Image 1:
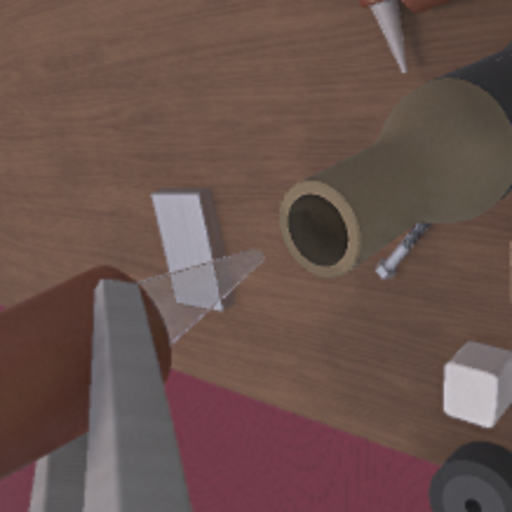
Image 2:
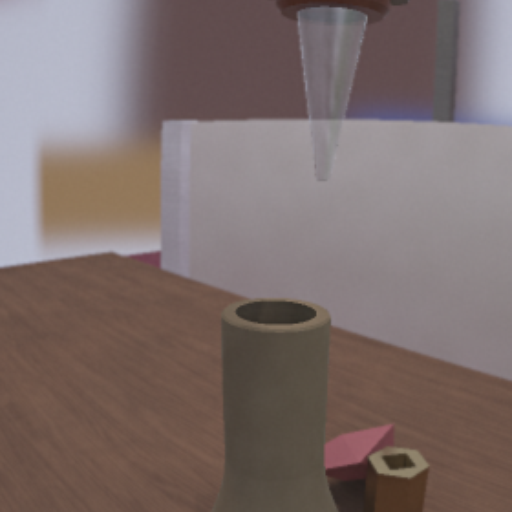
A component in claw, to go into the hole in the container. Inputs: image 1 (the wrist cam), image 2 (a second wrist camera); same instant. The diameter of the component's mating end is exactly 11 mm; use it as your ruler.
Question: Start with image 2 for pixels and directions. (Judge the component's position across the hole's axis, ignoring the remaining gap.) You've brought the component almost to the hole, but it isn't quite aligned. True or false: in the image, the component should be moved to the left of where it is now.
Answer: True
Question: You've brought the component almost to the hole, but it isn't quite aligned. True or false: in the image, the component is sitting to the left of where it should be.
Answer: False
